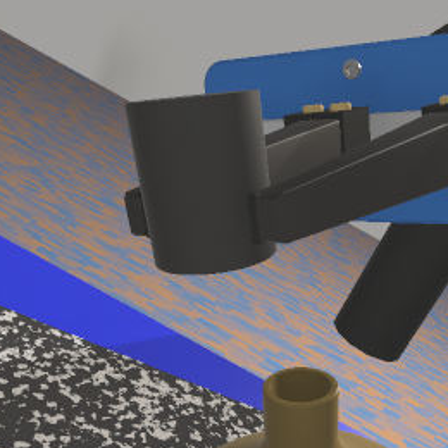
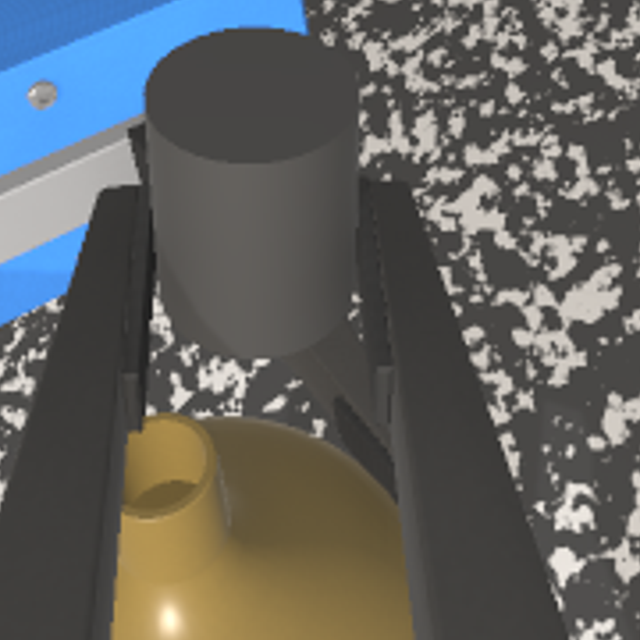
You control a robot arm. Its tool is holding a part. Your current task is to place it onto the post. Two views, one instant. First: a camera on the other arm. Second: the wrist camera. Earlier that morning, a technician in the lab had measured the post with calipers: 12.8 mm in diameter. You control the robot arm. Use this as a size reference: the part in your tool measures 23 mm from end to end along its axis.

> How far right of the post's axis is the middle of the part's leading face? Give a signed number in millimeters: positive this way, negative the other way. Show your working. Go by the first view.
Leading end at (216, 256), post at (300, 385)
Gap along the axis ≈ 21.3 mm
Pushed straight on, it lands at (225, 375)
Its miss has a component of 75.1 px left
Scale that way ≈ 5.94 px/mm
Offset = 75.1 / 5.94 = 12.6 mm
Answer: -12.6
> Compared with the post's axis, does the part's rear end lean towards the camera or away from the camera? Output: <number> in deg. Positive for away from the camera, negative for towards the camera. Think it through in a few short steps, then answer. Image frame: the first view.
If it were straight, the part would be seen about 71° from end-on
It's seen about 75° from end-on
Its rear end leans 75 - 71 = 4° away from the camera, so its leading end points towards the camera
Answer: 4
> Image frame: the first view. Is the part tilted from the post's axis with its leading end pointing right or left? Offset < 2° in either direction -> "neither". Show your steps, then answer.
Leading end at (216, 256)
20 mm back along its center line: (196, 121)
If it were straight, that would be at (207, 121)
The difference has a component of 11.5 px left
At about 7.09 px/mm, that's 11.5 / 7.09 = 1.6 mm
Its rear end leans asin(1.6 / 20) = 5° that way, so its leading end points right
Answer: right
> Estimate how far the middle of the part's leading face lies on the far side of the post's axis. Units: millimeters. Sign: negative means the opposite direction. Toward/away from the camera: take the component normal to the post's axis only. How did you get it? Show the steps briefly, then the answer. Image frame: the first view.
The first view: leading end at (216, 256), post at (300, 385)
The second view: leading end at (256, 281), post at (155, 463)
Let g be the gap along the axis, d the offset away from the first view's camera, and s the offset to the right in the first view
s ≈ -12.6 mm
In the first view it looks 20.1 mm out along the axis: 0.86 g + 0.51 d + 0.04 s = 20.1
In the second view it looks 12.7 mm out along the axis: 0.61 g - 0.75 d - 0.25 s = 12.7
Solving: g = 21.3 mm, d = 4.6 mm
Answer: 4.6
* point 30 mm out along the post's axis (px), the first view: (299, 206)
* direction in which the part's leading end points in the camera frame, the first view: [0.09, 0.92, 0.39]
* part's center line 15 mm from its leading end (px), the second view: (253, 163)
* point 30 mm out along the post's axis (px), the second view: (103, 253)
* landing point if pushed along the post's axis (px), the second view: (280, 425)
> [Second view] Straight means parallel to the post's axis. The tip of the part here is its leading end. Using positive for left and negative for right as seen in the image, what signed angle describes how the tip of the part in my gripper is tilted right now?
6°
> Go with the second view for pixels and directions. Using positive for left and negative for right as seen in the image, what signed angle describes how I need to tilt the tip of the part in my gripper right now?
-6°
